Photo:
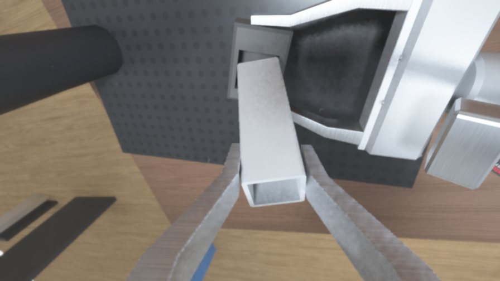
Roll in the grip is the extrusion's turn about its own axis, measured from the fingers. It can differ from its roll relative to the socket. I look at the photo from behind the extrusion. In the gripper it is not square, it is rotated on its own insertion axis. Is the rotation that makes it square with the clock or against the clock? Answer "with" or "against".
with
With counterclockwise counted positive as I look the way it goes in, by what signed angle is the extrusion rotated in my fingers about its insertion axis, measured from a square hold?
8.6°
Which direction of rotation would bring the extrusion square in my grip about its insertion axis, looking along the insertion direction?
Clockwise
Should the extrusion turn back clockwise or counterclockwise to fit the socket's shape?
clockwise
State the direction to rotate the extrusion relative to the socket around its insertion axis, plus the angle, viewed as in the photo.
clockwise, 17.7°
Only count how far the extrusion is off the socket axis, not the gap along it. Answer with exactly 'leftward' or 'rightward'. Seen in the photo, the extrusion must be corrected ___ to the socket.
leftward
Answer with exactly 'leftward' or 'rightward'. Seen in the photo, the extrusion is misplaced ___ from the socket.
rightward
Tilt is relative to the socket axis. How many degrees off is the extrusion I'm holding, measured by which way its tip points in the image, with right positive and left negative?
-2.5°
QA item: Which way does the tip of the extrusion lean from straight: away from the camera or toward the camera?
The tip leans 17.0° toward the camera.
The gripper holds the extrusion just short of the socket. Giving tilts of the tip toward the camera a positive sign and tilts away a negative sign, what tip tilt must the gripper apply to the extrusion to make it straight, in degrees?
-17.0°
